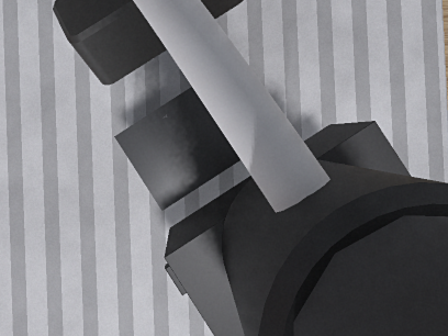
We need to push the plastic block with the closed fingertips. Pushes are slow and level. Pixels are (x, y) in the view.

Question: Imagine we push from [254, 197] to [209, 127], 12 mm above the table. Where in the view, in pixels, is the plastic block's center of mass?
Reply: [182, 144]

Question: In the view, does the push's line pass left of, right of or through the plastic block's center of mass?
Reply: Right of it

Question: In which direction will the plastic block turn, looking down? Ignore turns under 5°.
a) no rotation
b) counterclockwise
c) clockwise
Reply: b
